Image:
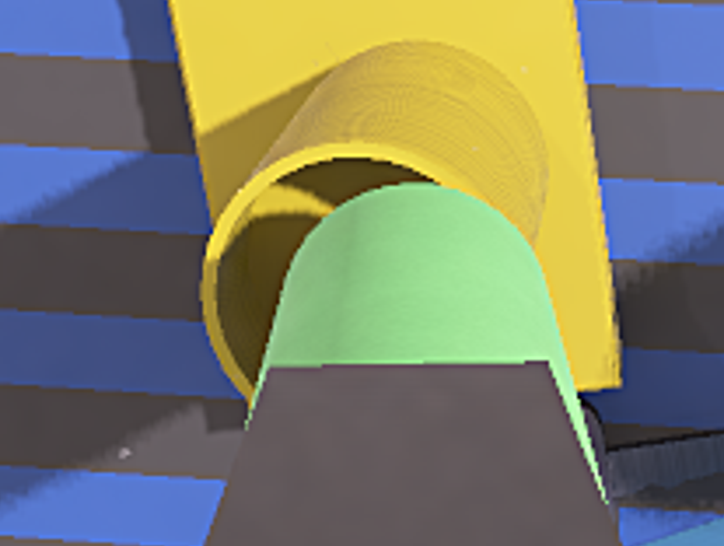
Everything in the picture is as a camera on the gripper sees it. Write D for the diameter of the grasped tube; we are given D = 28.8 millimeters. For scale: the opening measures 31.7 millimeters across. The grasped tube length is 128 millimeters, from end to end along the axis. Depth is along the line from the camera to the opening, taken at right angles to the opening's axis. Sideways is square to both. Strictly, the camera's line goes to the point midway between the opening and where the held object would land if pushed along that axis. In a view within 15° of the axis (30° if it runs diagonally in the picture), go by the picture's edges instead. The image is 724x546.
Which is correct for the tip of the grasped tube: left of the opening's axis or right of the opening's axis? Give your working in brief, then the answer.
Leading end at (415, 317), opening at (359, 300)
Gap along the axis ≈ 3.9 mm
Pushed straight in, it lands at (419, 307)
Its miss has a component of 58.2 px right
Scale that way ≈ 9.23 px/mm
Offset = 58.2 / 9.23 = 6.3 mm
Final answer: right
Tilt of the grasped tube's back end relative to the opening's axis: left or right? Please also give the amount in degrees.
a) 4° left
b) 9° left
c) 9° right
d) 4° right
d
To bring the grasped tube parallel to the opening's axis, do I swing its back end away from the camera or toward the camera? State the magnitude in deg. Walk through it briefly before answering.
If it were straight, the grasped tube would be seen about 18° from end-on
It's seen about 12° from end-on
Its back end leans 18 - 12 = 6° toward the camera, so its leading end points away from the camera
Final answer: 6° away
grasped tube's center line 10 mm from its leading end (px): (415, 338)
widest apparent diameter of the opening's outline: 292 px
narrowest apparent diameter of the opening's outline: 275 px
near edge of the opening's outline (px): (412, 168)
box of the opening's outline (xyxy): [215, 157, 504, 437]
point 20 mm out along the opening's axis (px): (333, 357)
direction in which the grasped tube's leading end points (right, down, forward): [-0.01, -0.29, 0.96]
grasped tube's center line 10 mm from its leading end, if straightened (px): (405, 346)
